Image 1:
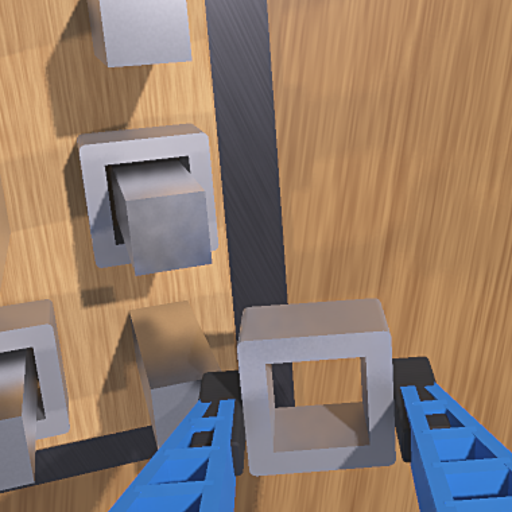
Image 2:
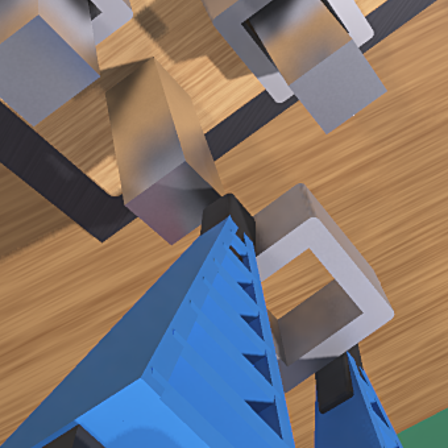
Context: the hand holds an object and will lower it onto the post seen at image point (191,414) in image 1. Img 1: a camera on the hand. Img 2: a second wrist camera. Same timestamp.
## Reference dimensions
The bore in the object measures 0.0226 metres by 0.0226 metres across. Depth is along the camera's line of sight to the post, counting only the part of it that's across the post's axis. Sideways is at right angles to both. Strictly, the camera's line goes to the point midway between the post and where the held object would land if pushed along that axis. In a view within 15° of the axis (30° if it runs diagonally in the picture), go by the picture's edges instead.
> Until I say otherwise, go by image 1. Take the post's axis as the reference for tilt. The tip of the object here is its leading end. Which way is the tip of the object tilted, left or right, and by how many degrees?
Right, 16 degrees
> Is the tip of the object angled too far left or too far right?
Too far right
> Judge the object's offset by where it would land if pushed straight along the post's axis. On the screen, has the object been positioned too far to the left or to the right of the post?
It has been positioned too far to the right.
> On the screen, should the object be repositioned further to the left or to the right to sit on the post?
It should be repositioned further to the left.
